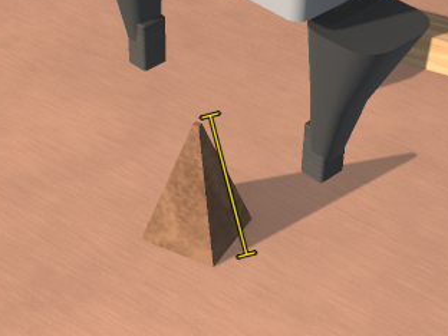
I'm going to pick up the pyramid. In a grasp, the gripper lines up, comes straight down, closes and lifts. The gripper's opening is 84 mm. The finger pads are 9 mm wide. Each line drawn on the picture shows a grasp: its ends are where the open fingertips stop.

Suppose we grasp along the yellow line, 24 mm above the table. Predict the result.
It slips out as the fingers close.
